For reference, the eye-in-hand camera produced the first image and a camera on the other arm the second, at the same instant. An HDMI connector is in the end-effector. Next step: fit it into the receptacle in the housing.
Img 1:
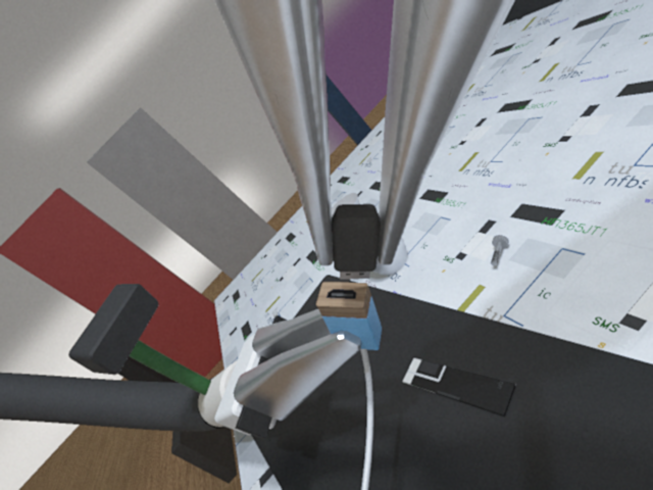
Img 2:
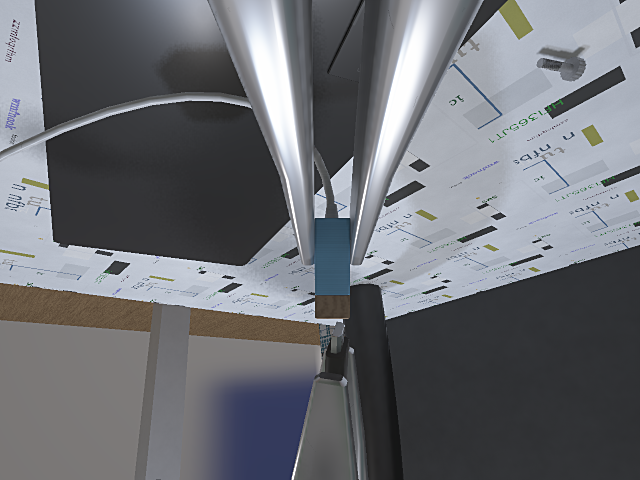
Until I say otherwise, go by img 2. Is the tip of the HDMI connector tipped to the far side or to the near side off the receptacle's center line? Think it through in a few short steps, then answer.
Tip at [338, 329]
20 mm back along its center line: [336, 365]
If it were straight, that would be at [338, 370]
The difference has a component of 3.9 px to the far side
At about 0.82 px/mm, that's 3.9 / 0.82 = 4.8 mm
Its rear end leans asin(4.8 / 20) = 14° that way, so its tip points to the near side
Final answer: Near side
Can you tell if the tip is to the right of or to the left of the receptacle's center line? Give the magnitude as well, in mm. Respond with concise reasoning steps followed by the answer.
Tip at [338, 329], receptacle at [331, 311]
Gap along the axis ≈ 10.4 mm
Pushed straight in, it lands at [338, 307]
Its miss has a component of 7.2 px right
Scale that way ≈ 2.17 px/mm
Offset = 7.2 / 2.17 = 3.3 mm
Final answer: Right, 3.3 mm
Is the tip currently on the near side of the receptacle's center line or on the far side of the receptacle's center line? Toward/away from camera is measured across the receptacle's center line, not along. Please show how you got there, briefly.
Img 2: tip at [338, 329], receptacle at [331, 311]
Img 1: tip at [354, 275], receptacle at [341, 293]
Let g be the gap along the axis, d the offset away from img 2's camera, and s the offset to the right in img 2
s ≈ 3.3 mm
In img 2 it looks 8.0 mm out along the axis: 0.97 g - 0.24 d = 8.0
In img 1 it looks 9.0 mm across the axis (right is positive): 0.89 d + 0.46 s = 9.0
Solving: g = 10.3 mm, d = 8.4 mm
Final answer: Far side
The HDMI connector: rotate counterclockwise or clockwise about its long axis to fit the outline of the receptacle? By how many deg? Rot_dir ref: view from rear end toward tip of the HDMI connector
Clockwise, 12°
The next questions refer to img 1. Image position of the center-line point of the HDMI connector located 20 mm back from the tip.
[355, 249]
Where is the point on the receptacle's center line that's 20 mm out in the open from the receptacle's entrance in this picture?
[331, 268]
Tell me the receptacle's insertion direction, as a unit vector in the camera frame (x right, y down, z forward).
[0.27, 0.67, 0.69]
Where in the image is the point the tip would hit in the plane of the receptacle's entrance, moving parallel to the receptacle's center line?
[359, 288]
